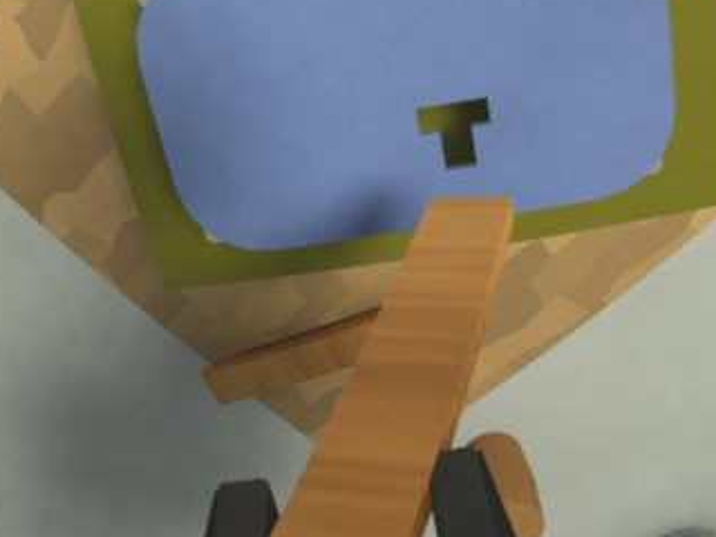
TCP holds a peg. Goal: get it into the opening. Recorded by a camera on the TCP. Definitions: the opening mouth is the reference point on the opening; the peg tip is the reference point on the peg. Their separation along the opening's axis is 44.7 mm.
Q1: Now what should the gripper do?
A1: Tilt the peg's rear end 15° to the right, pivoting on its tip. Move the peg 0.8 mm away from the viewer. Then slide it straight in.
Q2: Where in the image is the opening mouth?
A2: (456, 136)
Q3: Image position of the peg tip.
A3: (475, 233)
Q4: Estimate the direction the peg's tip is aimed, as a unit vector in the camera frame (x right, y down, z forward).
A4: [0.34, -0.39, 0.85]
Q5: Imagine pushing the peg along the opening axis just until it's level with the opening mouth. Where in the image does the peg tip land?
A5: (456, 133)
